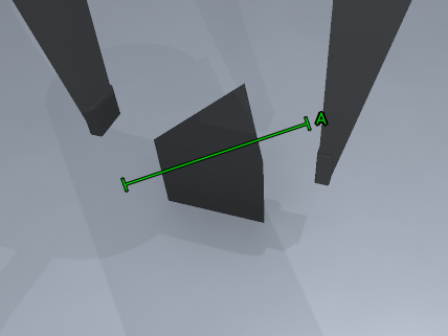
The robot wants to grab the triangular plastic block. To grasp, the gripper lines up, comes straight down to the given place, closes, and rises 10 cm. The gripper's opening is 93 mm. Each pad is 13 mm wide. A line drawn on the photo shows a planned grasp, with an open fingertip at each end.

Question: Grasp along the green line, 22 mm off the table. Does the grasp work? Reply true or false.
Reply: true
